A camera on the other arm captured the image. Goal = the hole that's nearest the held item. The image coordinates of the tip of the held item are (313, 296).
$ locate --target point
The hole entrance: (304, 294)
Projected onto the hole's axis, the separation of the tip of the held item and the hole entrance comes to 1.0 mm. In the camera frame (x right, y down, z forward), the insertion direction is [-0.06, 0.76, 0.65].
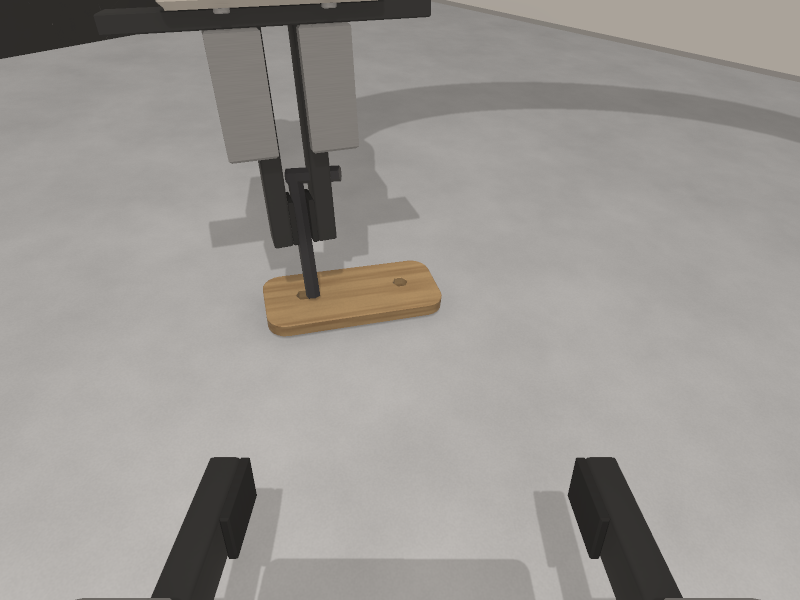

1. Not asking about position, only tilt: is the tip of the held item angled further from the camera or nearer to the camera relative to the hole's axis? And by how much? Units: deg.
Nearer, 17°
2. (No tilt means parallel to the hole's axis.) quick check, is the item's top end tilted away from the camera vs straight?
yes
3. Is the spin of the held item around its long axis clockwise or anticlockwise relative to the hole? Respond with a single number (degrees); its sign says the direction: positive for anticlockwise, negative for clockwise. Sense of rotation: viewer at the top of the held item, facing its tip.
-20
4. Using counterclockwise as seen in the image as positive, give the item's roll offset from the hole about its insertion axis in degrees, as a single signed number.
-20
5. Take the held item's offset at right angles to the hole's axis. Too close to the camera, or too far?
Too close.
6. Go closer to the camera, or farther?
Farther.
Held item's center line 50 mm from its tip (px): (295, 185)
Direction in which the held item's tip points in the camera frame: [0.07, 0.90, 0.42]
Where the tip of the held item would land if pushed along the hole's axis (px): (313, 298)
